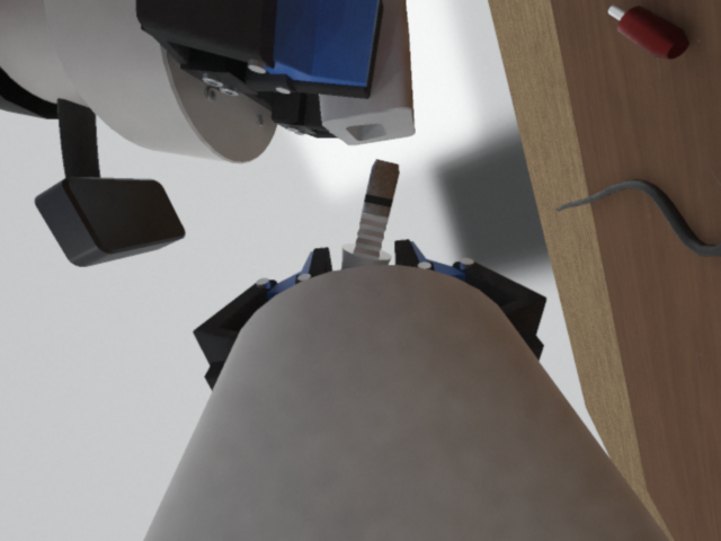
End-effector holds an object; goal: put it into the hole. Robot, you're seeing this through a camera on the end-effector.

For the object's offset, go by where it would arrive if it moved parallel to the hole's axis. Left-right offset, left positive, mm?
-6.8 mm
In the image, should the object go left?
Yes
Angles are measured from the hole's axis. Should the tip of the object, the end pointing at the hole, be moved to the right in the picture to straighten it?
No
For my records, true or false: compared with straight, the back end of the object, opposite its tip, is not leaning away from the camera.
False
